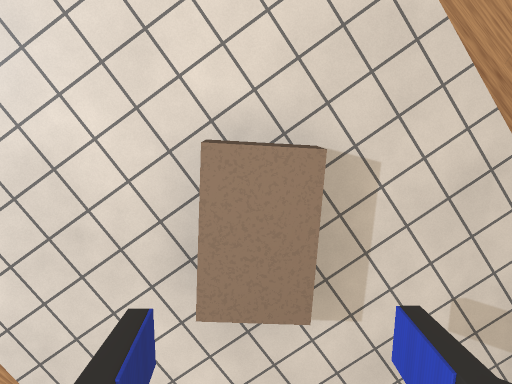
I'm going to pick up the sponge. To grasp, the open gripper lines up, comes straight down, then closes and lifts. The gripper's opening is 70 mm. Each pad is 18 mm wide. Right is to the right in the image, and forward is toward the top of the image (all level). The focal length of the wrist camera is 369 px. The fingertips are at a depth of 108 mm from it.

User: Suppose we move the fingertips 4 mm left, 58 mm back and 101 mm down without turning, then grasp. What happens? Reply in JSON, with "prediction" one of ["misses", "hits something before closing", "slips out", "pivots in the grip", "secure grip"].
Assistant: {"prediction": "misses"}
